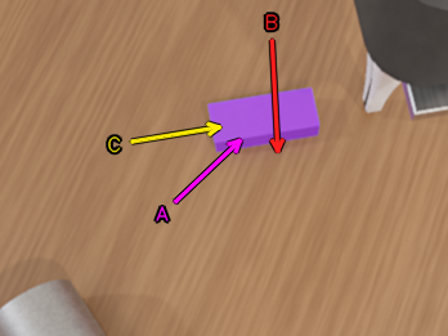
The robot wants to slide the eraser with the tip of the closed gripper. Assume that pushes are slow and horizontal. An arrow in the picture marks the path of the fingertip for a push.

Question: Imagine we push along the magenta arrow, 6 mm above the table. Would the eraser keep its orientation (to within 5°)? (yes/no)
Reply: no
